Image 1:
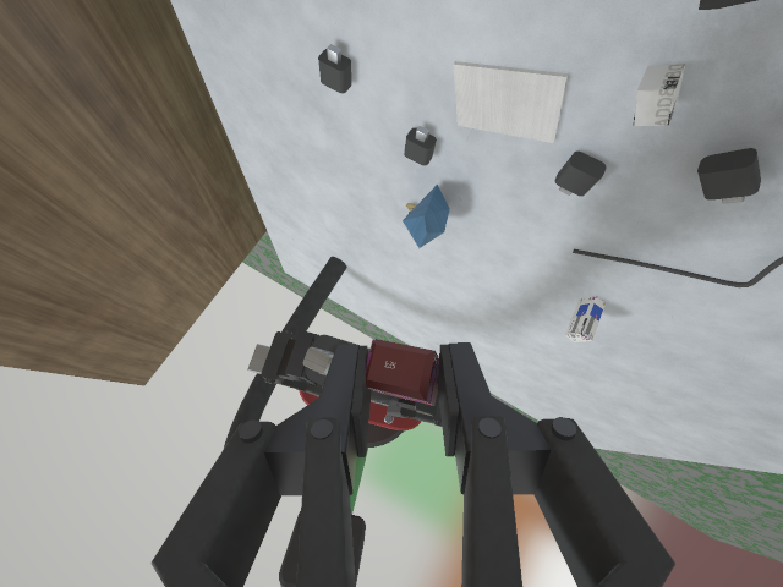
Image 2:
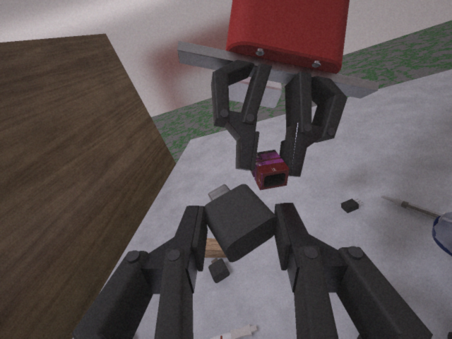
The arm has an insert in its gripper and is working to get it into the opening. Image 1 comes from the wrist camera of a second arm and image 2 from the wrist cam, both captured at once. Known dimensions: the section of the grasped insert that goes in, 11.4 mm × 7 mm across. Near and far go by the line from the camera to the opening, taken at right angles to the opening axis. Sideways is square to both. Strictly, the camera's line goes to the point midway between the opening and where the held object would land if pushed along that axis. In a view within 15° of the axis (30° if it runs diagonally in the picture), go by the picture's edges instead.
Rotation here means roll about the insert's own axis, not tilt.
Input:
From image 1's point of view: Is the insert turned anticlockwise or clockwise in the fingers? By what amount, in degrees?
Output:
clockwise, 6.7°
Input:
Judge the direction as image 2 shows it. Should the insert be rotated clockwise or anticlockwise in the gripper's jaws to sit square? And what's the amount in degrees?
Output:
clockwise, 6.7°
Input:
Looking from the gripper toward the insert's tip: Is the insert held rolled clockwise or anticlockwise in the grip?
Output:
anticlockwise
